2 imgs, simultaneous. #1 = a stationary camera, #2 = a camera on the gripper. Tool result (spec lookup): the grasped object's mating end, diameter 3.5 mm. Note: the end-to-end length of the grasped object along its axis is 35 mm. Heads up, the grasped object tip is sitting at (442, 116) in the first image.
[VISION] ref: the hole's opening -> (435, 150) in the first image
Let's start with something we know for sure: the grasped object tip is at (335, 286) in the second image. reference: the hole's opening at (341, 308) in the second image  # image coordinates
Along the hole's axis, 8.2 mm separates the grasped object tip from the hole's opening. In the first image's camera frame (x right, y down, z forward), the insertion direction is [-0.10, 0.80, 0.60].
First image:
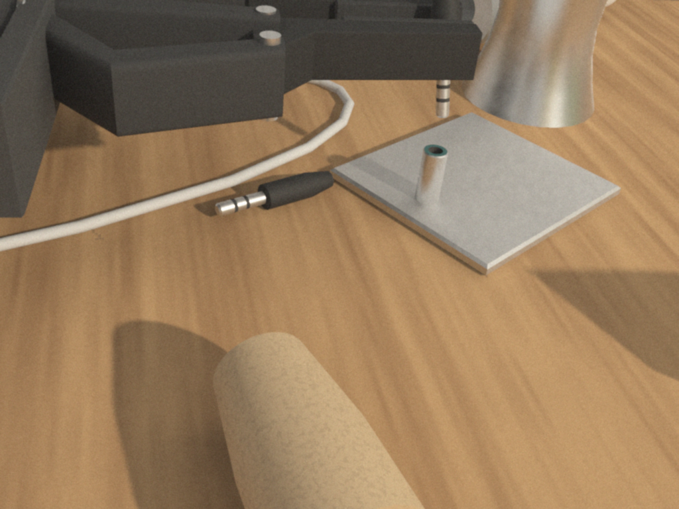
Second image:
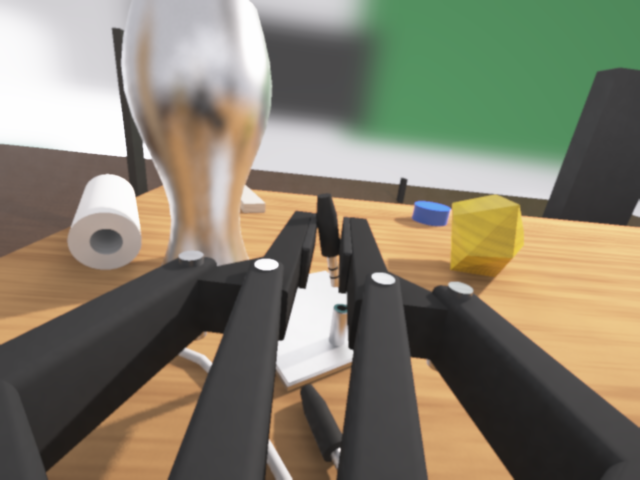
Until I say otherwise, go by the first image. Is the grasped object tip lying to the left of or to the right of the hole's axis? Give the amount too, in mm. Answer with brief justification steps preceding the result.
Tip at (442, 116), hole at (435, 150)
Gap along the axis ≈ 8.2 mm
Pushed straight in, it lands at (437, 144)
Its miss has a component of 0.1 px right
Scale that way ≈ 3.76 px/mm
Offset = 0.1 / 3.76 = 0.0 mm
So: 0.0 mm
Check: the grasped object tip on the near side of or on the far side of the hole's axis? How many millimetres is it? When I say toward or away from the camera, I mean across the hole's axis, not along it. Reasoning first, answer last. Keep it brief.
The first image: tip at (442, 116), hole at (435, 150)
The second image: tip at (335, 286), hole at (341, 308)
Let g be the gap along the axis, d the offset away from the first image's camera, and s the offset to the right in the first image
s ≈ 0.0 mm
In the first image it looks 9.0 mm out along the axis: 0.88 g + 0.47 d = 9.0
In the second image it looks -3.5 mm across the axis (right is positive): -0.97 d + 0.23 s = -3.5
Solving: g = 8.3 mm, d = 3.6 mm
So: Far side, 3.6 mm
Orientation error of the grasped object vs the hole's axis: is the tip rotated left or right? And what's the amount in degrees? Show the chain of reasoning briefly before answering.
Tip at (442, 116)
20 mm back along its center line: (444, 39)
If it were straight, that would be at (455, 44)
The difference has a component of 12.2 px left
At about 4.01 px/mm, that's 12.2 / 4.01 = 3.0 mm
Its top leans asin(3.0 / 20) = 9° that way, so its tip points right
So: Right, 9°
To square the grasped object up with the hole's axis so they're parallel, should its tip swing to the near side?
No
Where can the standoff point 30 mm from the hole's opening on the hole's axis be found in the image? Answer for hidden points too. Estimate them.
(456, 42)
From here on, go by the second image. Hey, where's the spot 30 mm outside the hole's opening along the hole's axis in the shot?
(353, 233)
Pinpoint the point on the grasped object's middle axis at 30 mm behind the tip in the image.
(325, 209)
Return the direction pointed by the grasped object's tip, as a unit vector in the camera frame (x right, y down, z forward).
[0.12, 0.90, 0.43]
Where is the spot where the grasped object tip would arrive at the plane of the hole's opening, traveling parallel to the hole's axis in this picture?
(332, 305)
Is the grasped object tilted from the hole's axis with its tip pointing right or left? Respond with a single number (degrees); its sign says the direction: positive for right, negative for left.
12
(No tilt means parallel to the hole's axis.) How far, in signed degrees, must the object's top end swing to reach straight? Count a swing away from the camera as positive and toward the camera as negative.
+6°
